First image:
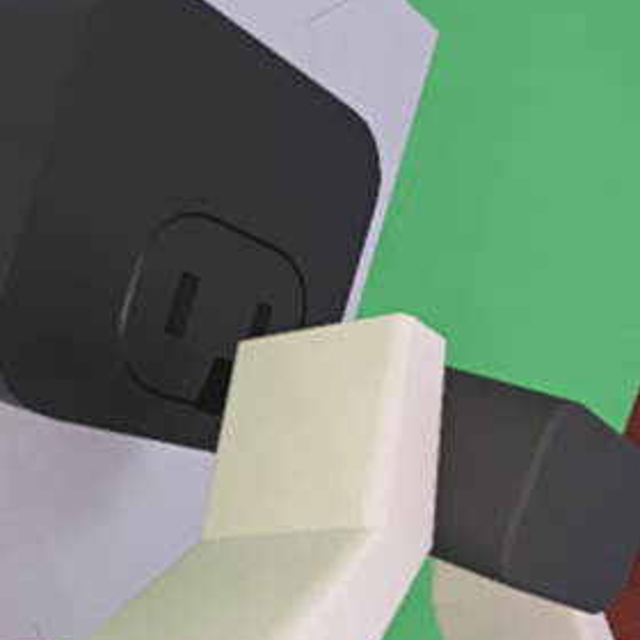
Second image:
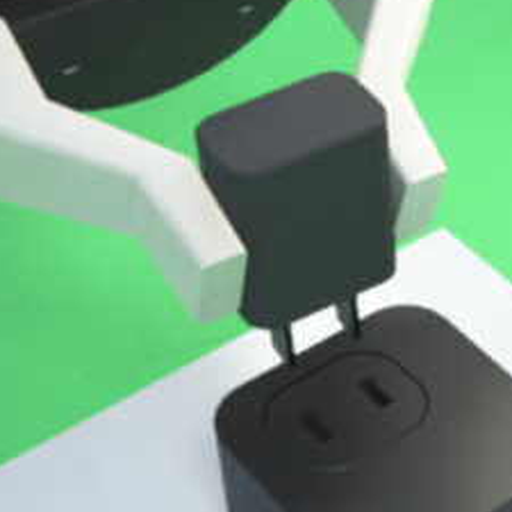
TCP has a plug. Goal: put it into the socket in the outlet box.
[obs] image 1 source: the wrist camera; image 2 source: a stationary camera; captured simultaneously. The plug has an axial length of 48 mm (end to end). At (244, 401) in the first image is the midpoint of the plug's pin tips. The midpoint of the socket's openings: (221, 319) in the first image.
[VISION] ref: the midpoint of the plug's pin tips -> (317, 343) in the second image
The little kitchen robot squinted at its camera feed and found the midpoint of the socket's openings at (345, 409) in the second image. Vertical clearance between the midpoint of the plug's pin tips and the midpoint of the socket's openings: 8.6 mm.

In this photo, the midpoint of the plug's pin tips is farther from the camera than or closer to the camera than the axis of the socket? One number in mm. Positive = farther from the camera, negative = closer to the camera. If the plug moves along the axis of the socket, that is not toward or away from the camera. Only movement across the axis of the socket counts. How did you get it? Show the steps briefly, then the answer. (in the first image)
The first image: tip at (244, 401), socket at (221, 319)
The second image: tip at (317, 343), socket at (345, 409)
Let g be the gap along the axis, d the offset away from the first image's camera, and s the offset downward in the first image
s ≈ 8.9 mm
In the first image it looks 4.5 mm out along the axis: 0.67 g + 0.74 d - 0.04 s = 4.5
In the second image it looks 11.6 mm out along the axis: 0.67 g - 0.44 d + 0.6 s = 11.6
Solving: g = 8.6 mm, d = -1.2 mm
Answer: -1.2
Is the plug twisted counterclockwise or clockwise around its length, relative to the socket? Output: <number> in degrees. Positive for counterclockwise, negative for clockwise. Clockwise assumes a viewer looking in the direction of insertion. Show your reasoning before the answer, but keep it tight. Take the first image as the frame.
Across its tip, its midline runs from (234, 425) to (255, 376)
Matched to the socket, that would run from (236, 426) to (253, 375)
So it's rolled about 7° clockwise
Answer: -7
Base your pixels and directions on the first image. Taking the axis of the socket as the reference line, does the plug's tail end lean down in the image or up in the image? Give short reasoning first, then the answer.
Tip at (244, 401)
30 mm back along its center line: (446, 469)
If it were straight, that would be at (448, 459)
The difference has a component of 10.3 px down in the image
At about 9.63 px/mm, that's 10.3 / 9.63 = 1.1 mm
Its tail end leans asin(1.1 / 30) = 2° that way, so its tip points up in the image
Answer: Down
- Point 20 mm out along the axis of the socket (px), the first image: (343, 347)
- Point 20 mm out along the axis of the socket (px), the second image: (340, 327)
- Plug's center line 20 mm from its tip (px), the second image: (306, 256)
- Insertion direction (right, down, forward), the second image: [0.02, 0.69, 0.72]
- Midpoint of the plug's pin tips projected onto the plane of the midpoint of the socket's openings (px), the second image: (319, 377)
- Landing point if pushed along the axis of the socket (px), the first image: (195, 387)
